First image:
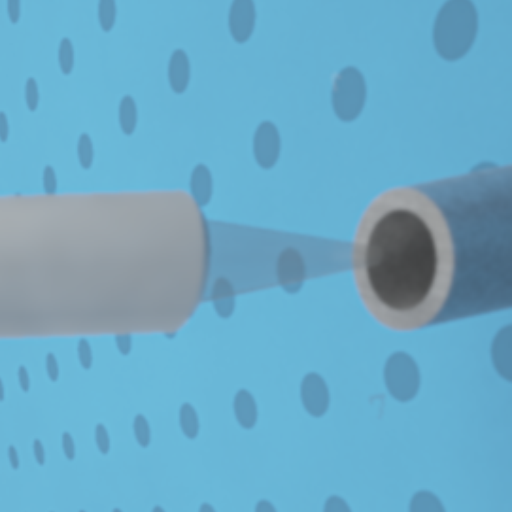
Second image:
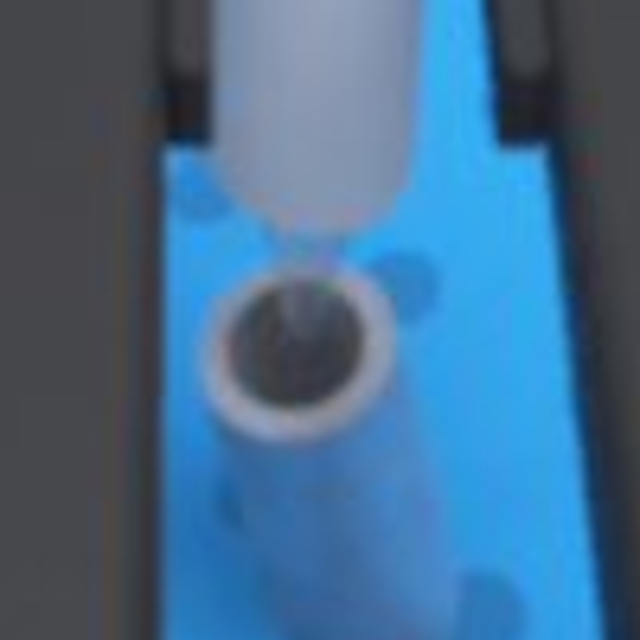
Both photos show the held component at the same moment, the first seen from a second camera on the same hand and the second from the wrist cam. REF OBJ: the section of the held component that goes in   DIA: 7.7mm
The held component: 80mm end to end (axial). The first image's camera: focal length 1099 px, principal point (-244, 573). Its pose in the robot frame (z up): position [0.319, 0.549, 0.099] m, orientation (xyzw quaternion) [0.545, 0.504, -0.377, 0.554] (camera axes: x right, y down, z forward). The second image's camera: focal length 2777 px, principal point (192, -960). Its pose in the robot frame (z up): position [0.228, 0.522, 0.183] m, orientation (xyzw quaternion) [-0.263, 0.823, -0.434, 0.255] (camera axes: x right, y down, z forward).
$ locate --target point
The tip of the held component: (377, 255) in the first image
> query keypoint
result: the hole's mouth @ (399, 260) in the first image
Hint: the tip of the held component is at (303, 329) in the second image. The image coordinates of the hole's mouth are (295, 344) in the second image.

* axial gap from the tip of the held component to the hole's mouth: 2 mm
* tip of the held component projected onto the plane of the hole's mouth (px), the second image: (309, 348)
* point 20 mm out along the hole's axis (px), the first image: (192, 305)

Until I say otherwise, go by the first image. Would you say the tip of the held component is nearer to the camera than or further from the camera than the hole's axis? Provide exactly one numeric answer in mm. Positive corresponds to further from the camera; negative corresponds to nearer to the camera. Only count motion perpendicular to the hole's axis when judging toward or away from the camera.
0
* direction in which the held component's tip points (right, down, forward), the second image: [0.00, 0.84, 0.54]
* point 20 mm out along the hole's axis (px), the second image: (236, 134)

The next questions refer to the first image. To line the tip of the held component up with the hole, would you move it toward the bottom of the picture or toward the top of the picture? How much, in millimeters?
down, 1 mm
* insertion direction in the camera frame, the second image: [0.19, 0.85, 0.49]
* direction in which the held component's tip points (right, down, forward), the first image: [1.00, -0.04, 0.03]
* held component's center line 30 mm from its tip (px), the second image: (315, 11)
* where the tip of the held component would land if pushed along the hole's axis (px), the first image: (396, 251)
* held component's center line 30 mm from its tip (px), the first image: (44, 267)

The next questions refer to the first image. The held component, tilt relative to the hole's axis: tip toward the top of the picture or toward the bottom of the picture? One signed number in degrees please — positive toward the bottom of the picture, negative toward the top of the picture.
10

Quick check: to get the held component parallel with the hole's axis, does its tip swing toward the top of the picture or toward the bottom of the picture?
up

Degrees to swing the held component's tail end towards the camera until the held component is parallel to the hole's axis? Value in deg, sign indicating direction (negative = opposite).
6

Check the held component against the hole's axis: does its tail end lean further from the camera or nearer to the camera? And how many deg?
further, 6°
